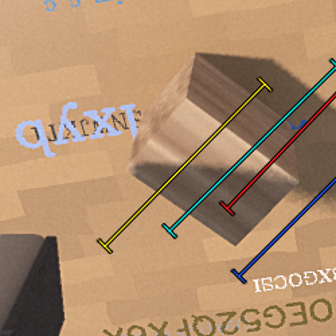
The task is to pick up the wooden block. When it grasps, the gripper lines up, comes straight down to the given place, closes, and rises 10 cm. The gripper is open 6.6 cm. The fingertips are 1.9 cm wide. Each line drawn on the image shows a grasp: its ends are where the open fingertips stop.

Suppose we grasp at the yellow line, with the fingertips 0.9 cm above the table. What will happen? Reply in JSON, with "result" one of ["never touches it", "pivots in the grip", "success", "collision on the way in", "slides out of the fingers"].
{"result": "success"}
